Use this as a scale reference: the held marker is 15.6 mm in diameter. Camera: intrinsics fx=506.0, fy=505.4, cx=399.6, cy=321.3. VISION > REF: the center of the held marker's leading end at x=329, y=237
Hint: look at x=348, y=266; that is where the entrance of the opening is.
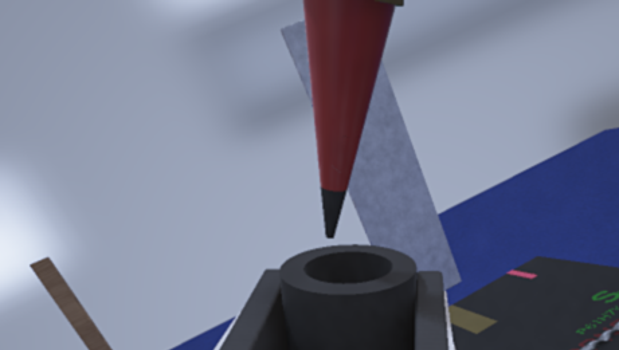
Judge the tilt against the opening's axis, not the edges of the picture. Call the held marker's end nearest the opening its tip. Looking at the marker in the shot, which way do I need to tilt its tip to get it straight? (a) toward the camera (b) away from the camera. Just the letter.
a
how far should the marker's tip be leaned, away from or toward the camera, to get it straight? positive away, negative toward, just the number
-4°
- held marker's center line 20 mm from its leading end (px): x=339, y=119
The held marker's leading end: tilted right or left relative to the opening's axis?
left
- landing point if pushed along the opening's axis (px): x=331, y=267
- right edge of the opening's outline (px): x=392, y=264
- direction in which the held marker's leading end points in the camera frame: [-0.15, 0.85, 0.50]
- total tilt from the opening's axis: 9°
